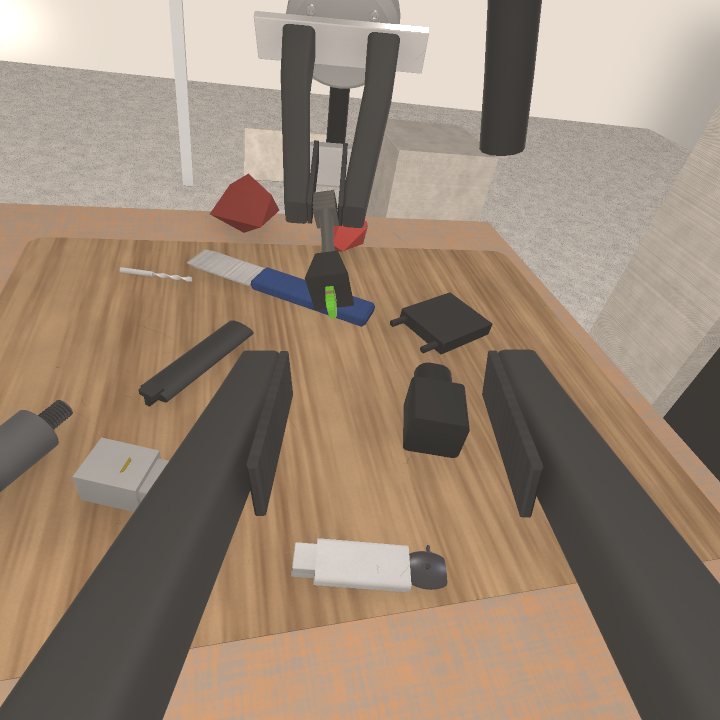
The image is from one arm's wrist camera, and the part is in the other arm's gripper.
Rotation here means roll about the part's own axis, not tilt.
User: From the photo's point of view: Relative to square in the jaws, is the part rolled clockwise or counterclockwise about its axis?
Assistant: counterclockwise
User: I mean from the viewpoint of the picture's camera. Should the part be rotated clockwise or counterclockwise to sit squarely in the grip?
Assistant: clockwise
